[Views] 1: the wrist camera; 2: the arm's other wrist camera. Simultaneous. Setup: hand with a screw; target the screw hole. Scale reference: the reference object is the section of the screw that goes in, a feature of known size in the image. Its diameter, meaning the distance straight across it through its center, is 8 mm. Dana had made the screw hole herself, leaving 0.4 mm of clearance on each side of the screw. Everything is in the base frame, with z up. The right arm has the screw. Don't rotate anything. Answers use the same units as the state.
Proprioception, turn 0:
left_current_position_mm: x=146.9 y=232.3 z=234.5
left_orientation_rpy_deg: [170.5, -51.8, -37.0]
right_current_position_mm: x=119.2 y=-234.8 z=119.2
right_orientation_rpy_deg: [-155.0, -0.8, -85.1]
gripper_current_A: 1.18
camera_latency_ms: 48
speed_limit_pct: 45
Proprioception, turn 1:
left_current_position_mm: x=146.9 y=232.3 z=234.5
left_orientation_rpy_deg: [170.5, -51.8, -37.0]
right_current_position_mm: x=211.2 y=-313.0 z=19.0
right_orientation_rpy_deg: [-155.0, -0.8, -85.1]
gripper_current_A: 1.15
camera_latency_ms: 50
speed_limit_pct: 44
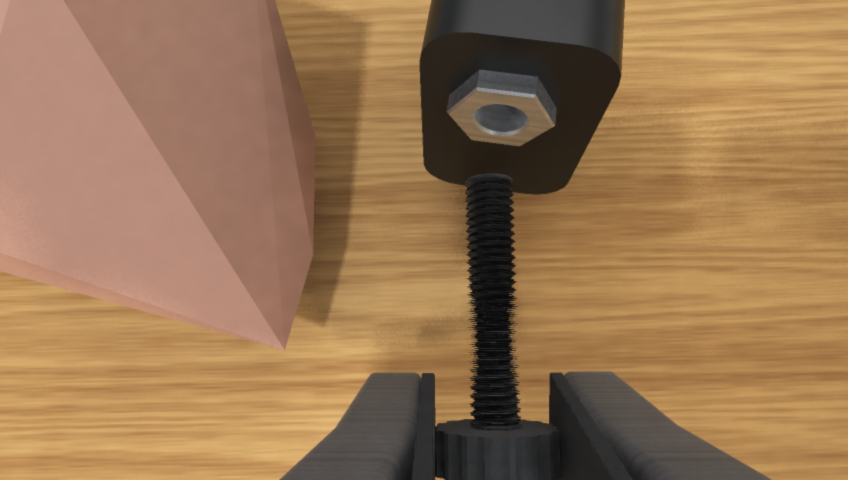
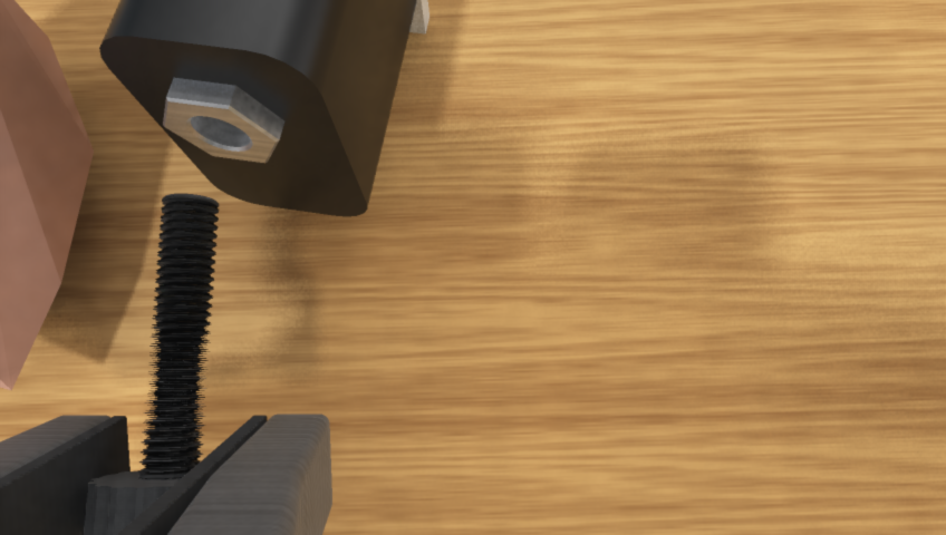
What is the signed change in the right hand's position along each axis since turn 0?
x=92.0 y=-78.2 z=-100.2
